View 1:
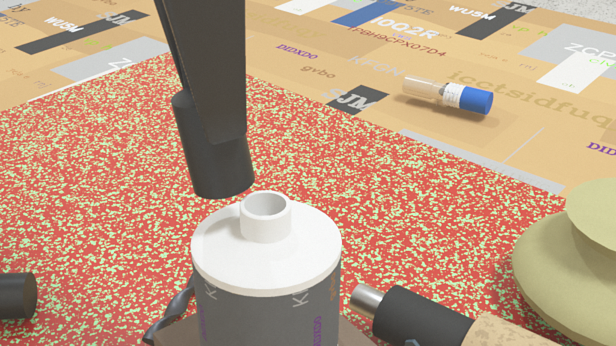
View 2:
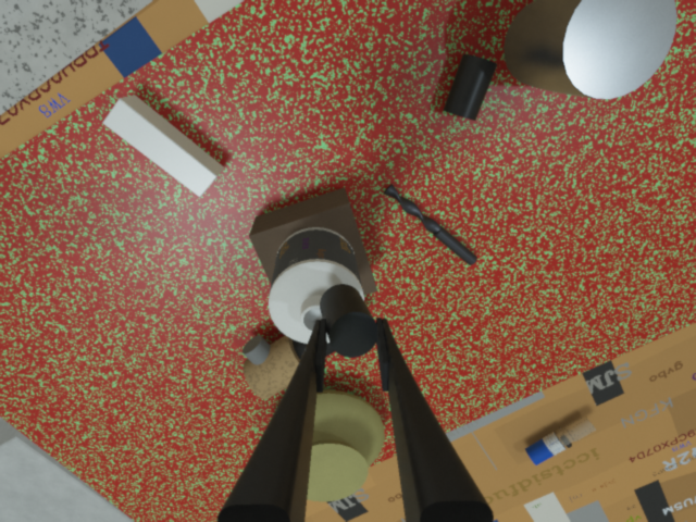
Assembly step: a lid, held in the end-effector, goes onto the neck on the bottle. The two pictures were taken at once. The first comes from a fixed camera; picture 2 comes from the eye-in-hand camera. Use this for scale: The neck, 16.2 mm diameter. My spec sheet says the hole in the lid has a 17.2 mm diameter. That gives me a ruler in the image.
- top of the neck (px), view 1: (265, 204)
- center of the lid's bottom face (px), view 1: (224, 184)
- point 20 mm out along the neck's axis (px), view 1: (263, 148)
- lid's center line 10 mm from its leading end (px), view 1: (218, 156)
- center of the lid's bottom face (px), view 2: (341, 303)
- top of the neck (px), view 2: (317, 320)
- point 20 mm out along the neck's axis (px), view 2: (318, 345)
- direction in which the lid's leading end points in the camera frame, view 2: [-0.18, -0.30, 0.94]
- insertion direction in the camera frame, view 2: [-0.08, -0.43, 0.90]
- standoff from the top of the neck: 2.8 mm
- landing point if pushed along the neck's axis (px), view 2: (340, 300)
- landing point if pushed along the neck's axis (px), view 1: (225, 191)
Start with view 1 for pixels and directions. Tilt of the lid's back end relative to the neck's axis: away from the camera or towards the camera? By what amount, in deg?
4.2° away
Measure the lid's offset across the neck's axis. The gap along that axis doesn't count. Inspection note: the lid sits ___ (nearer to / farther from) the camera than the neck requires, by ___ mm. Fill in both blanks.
Farther from, 8.3 mm
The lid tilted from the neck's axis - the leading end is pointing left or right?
right
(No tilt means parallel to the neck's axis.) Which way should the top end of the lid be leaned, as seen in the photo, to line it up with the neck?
Right
